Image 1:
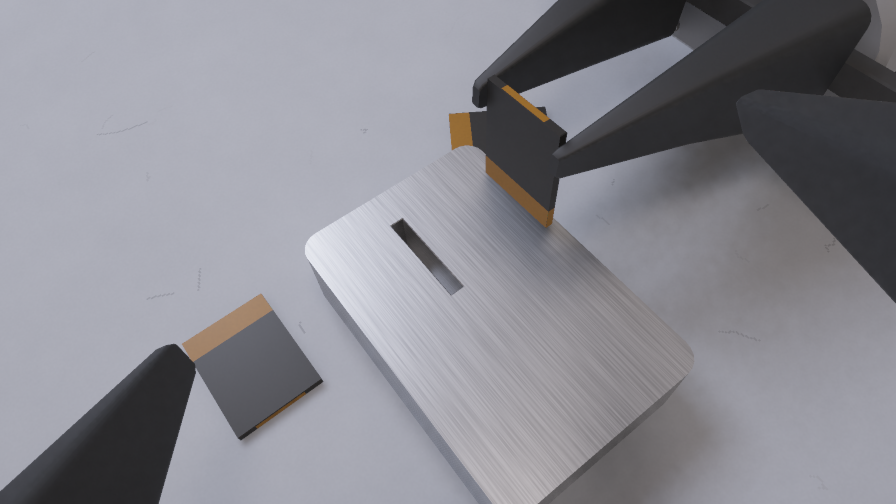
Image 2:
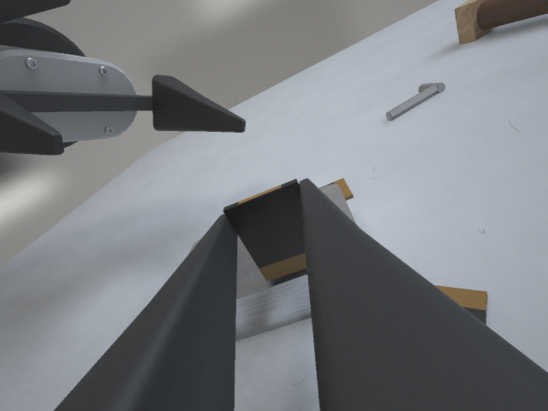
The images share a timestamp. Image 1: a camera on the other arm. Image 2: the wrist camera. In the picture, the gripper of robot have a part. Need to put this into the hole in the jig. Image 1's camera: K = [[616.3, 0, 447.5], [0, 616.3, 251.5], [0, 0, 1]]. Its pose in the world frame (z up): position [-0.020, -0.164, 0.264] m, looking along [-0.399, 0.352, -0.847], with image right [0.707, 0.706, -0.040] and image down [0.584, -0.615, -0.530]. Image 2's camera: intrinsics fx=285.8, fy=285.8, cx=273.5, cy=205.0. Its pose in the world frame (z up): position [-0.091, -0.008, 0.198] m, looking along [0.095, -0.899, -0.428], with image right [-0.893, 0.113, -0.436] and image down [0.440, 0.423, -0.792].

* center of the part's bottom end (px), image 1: (517, 197)
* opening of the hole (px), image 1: (425, 255)
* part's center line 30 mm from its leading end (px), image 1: (525, 110)
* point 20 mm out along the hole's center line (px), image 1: (419, 207)
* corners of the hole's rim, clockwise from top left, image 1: (390, 225), (402, 218), (463, 286), (451, 294)
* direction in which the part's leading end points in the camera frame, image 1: [0.04, 0.57, 0.82]
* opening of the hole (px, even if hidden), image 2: (296, 224)
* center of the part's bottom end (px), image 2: (298, 269)
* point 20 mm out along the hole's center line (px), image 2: (277, 186)
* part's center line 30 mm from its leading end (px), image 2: (261, 200)
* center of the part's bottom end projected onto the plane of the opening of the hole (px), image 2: (299, 270)
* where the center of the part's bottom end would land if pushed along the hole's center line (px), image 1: (517, 199)
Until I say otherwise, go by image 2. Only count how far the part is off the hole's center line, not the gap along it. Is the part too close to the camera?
Yes.
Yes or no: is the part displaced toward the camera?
Yes
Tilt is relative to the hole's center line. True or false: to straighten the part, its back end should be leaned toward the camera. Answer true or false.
false
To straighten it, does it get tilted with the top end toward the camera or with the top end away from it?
Top away
